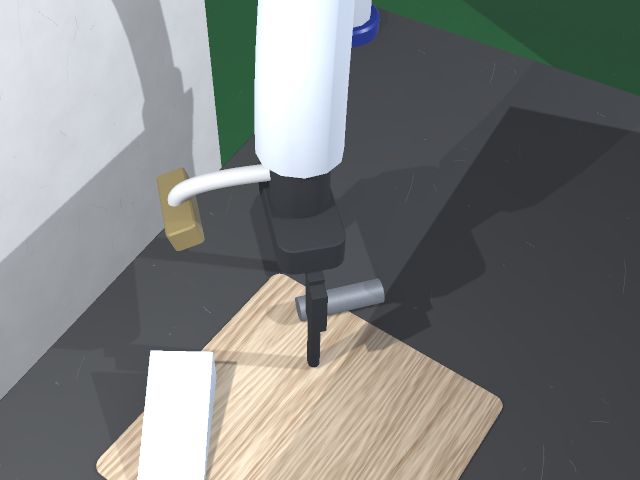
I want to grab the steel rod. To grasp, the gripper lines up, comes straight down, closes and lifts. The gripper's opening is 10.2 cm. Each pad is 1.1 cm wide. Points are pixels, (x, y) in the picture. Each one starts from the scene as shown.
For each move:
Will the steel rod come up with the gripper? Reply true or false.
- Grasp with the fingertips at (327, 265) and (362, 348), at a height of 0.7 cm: true
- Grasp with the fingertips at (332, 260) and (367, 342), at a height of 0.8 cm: true
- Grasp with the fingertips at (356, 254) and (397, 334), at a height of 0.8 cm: true
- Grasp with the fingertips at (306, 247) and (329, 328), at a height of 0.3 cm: true
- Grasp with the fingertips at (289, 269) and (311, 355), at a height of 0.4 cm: true
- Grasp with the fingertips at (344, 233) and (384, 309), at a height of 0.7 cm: true
